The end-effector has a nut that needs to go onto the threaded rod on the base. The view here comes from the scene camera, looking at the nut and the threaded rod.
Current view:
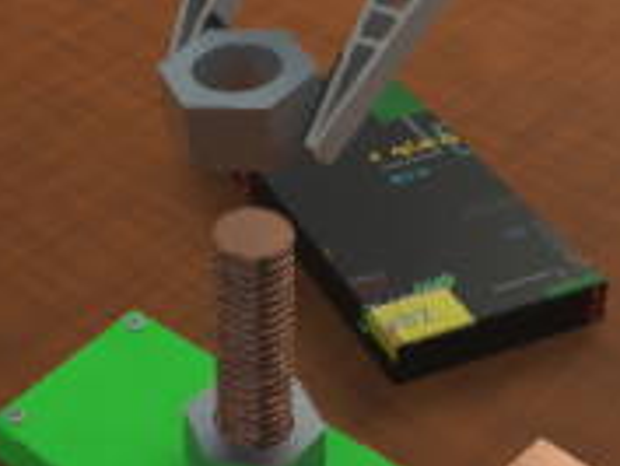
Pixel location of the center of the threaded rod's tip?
(252, 231)

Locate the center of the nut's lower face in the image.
(243, 130)

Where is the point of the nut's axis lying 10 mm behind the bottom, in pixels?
(239, 93)

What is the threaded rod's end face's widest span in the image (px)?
76

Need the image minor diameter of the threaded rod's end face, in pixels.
47

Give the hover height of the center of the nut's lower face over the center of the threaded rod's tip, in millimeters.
32.1

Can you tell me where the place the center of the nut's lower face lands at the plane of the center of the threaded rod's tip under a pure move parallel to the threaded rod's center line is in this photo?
(244, 242)

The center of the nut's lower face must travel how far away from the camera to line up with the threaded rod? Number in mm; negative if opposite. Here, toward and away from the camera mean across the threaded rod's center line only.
4.4

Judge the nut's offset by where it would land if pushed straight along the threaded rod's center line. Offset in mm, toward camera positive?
4.4 mm

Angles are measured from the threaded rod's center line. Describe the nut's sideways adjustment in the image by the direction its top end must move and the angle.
Right, 4.6°

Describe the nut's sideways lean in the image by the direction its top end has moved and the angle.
Left, 4.6°

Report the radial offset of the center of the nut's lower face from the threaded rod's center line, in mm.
4.8
